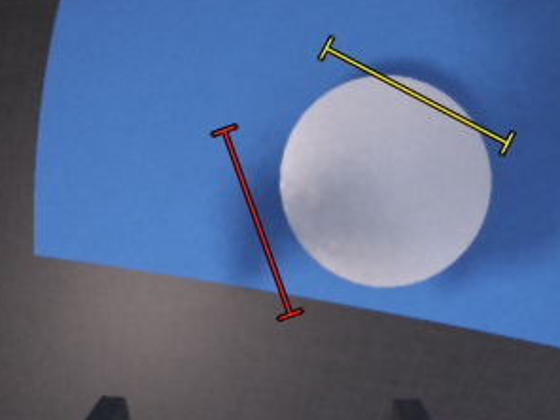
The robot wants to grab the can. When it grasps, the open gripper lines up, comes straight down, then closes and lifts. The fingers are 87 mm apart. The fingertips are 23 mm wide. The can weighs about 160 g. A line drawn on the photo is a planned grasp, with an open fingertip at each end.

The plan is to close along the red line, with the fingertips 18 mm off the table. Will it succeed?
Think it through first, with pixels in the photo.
Open fingertips: [224, 130] and [290, 314]
Way in: clear.
Between the pads: nothing. They close 2 mm to the side of it.
Answer: No
